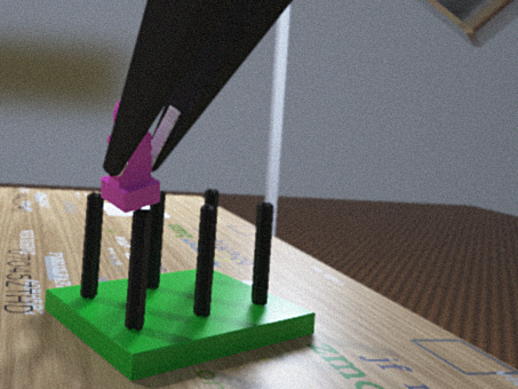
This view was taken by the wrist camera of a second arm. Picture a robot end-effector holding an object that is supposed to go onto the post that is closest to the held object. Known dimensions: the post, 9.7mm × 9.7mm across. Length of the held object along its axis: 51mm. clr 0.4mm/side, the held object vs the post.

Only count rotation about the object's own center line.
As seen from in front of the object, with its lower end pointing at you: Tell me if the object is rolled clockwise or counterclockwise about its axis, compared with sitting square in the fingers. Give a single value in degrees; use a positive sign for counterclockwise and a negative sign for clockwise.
18
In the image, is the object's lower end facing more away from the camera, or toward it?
Away
